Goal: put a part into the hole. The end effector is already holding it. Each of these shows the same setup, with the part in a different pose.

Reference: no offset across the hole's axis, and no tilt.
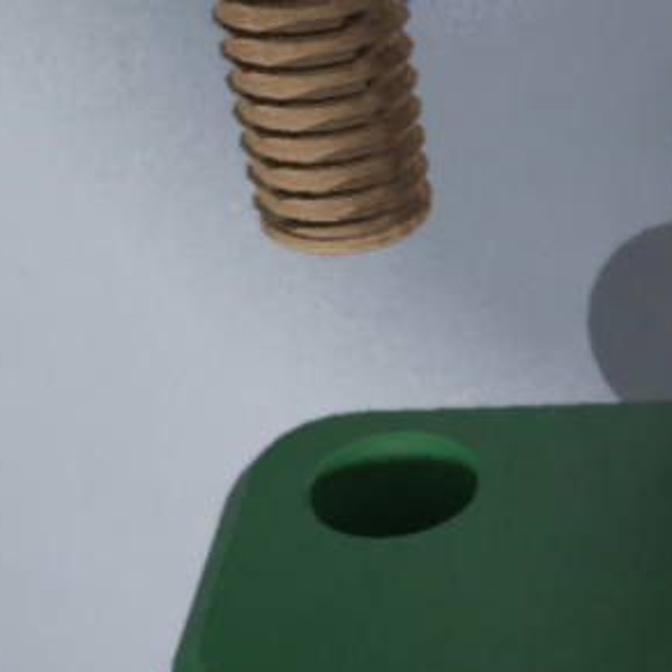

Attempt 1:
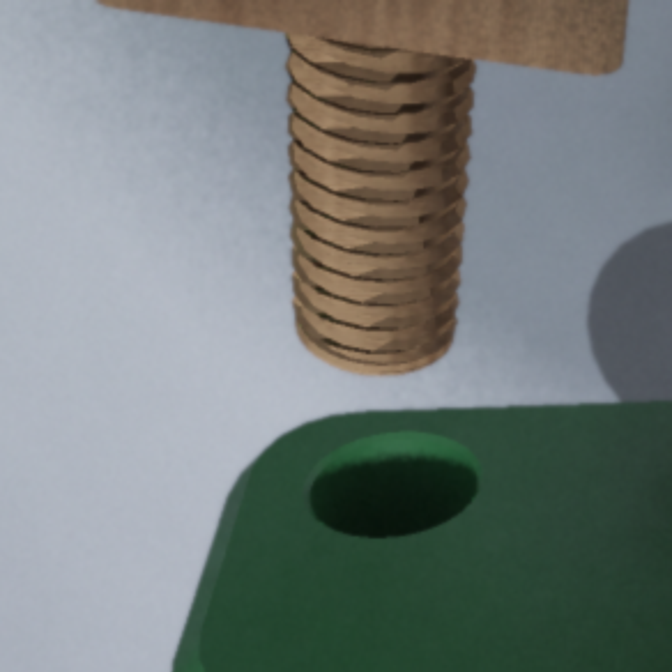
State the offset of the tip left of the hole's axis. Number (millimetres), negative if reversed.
-0.5

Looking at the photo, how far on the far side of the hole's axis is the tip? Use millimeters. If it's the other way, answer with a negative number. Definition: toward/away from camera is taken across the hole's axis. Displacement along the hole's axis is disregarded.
1.5
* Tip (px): x=375, y=330
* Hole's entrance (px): x=392, y=482

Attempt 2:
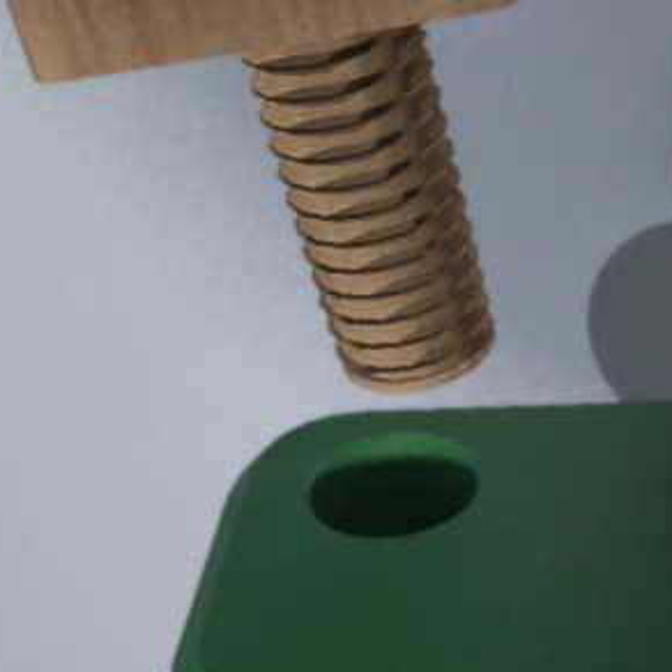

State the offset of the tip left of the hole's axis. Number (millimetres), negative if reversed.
-3.0

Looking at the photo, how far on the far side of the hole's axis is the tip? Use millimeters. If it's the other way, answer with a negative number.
1.3
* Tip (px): x=419, y=352
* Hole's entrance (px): x=392, y=482

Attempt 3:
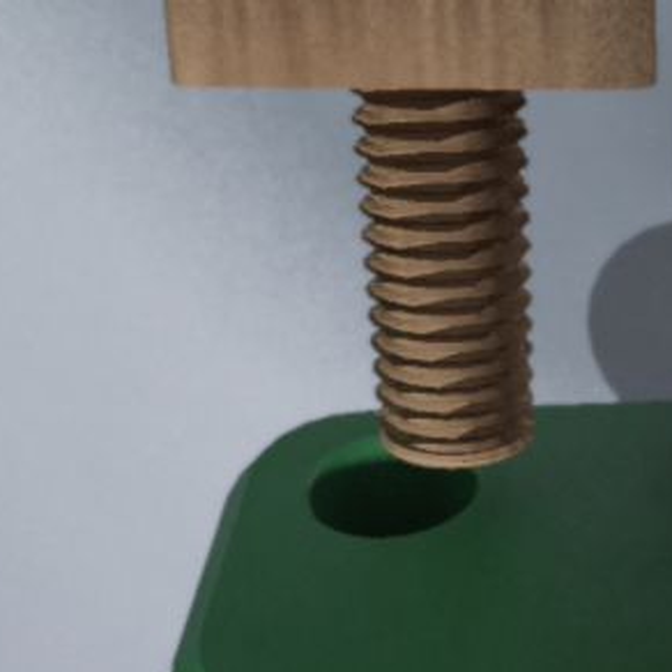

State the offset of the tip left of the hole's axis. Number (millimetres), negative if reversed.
-4.5

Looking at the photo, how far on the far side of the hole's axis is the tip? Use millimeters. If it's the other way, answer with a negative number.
-0.9
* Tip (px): x=457, y=437
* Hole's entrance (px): x=392, y=482

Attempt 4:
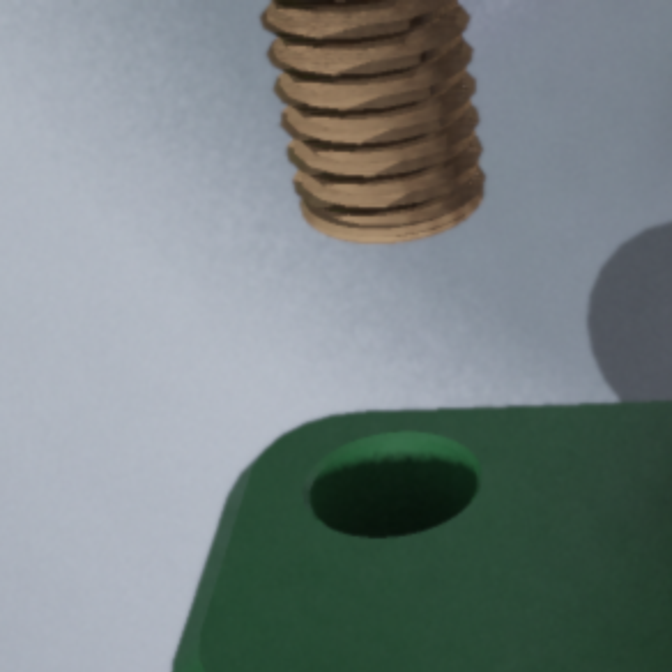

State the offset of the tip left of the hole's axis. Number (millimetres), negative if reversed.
-2.6

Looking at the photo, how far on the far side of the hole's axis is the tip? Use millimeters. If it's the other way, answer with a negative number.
-5.2
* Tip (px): x=393, y=203
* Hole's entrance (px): x=392, y=482
